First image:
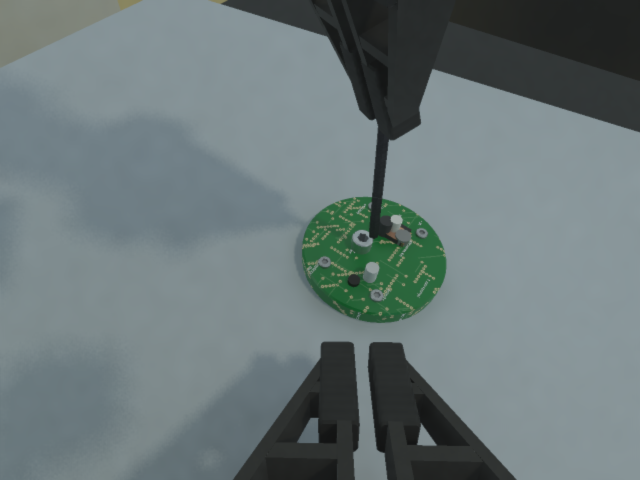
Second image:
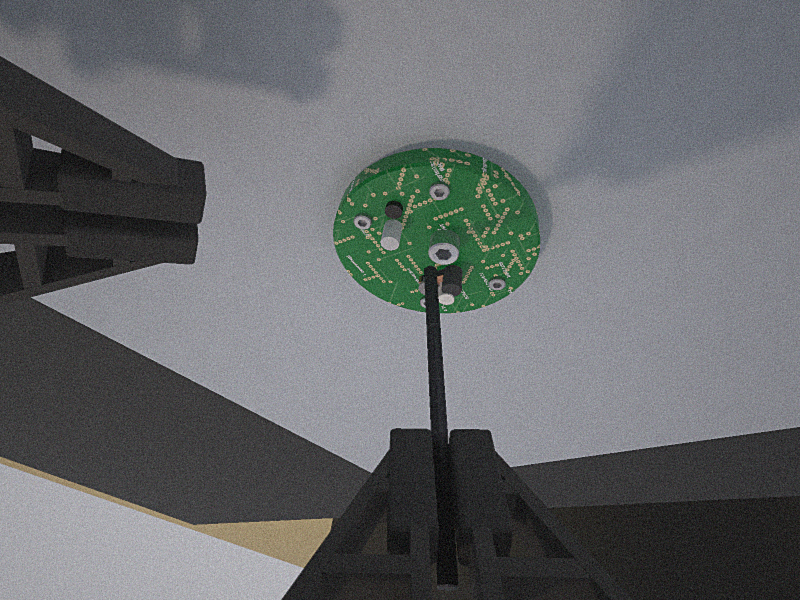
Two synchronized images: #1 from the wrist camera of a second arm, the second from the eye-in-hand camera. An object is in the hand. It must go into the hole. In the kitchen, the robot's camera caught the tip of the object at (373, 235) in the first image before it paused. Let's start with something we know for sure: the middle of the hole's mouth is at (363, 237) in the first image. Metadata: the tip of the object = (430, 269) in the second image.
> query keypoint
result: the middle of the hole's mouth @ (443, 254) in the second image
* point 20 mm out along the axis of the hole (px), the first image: (371, 204)
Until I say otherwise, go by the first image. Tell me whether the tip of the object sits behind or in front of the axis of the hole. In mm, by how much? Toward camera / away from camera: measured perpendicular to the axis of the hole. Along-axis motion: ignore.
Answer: 1 mm in front
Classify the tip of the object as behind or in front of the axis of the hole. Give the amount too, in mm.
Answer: 1 mm in front
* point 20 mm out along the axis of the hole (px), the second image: (438, 310)
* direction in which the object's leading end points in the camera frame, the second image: [0.02, -0.73, 0.68]
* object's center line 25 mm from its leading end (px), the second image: (434, 339)
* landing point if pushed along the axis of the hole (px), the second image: (431, 259)
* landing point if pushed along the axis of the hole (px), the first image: (371, 242)
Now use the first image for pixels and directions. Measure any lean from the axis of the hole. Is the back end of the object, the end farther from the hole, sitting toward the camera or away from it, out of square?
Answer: Away from it
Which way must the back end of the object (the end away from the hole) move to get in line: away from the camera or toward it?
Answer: Toward it
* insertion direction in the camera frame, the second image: [0.14, -0.77, 0.62]
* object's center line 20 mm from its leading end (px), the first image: (377, 198)
